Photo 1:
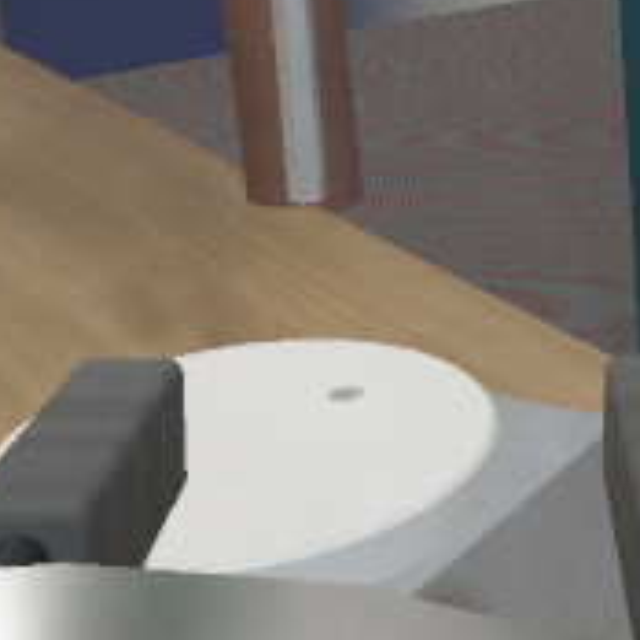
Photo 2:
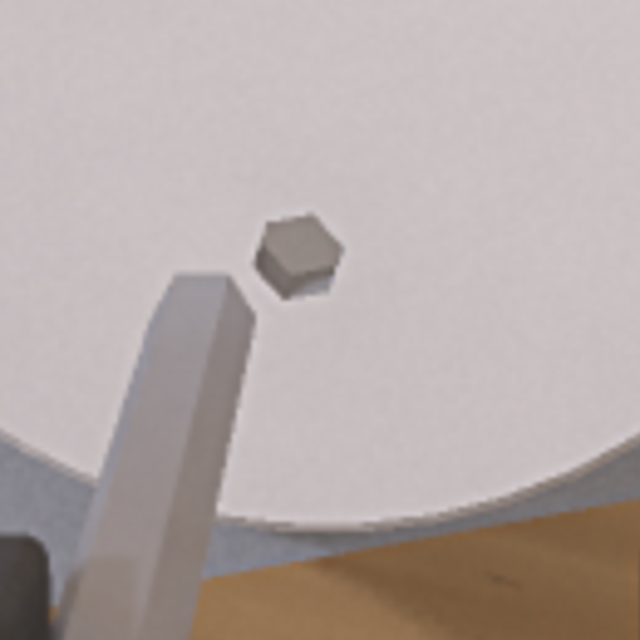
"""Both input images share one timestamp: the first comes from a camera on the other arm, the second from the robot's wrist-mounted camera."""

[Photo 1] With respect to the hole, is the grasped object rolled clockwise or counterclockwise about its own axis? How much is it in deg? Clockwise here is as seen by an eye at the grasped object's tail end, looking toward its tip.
clockwise, 10 deg
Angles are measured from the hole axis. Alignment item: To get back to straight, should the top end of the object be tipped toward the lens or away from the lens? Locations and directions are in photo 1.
The top end should be tipped 2° toward the lens.
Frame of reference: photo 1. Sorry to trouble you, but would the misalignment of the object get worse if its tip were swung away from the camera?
No
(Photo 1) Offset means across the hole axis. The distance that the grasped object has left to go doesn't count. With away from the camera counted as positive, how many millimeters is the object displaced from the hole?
-6.5 mm
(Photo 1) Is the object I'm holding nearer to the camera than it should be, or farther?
It's nearer than it should be.
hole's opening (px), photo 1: (346, 393)
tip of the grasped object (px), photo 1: (308, 199)
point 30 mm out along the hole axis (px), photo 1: (329, 245)
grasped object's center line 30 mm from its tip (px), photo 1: (293, 34)
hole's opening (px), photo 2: (298, 257)
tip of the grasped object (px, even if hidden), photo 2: (204, 315)
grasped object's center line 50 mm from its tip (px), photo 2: (122, 623)
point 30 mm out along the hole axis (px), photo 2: (268, 361)
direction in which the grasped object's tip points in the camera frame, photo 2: [-0.06, -0.24, 0.97]
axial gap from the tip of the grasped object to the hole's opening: 41.2 mm
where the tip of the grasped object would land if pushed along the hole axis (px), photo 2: (255, 179)
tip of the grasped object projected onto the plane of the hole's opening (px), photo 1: (332, 409)
